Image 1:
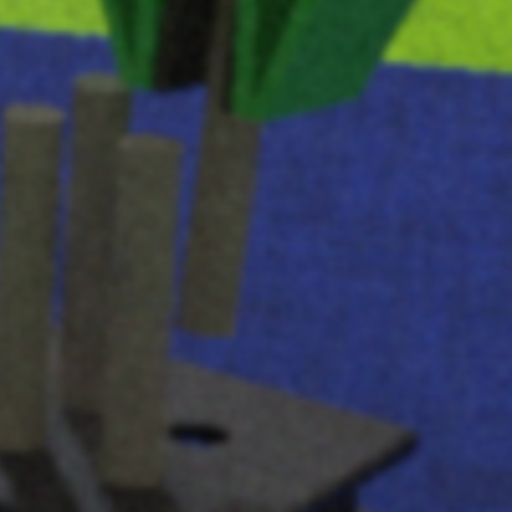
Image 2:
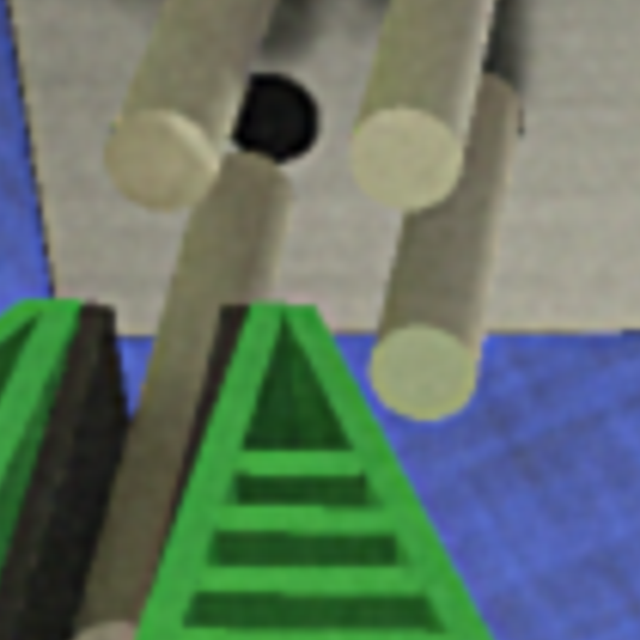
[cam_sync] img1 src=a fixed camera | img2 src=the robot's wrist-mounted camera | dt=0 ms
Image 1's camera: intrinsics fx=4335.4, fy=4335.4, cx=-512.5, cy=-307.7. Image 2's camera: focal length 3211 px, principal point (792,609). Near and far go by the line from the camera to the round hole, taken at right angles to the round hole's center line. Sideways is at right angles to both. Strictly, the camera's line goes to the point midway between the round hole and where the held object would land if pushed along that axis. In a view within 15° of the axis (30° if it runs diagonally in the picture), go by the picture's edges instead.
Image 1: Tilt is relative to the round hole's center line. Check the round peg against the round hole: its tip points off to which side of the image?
Left
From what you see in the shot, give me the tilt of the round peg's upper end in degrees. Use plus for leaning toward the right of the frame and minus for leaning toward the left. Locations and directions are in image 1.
3.7°
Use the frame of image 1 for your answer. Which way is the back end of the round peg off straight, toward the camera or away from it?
Away from the camera, by 5.9°.
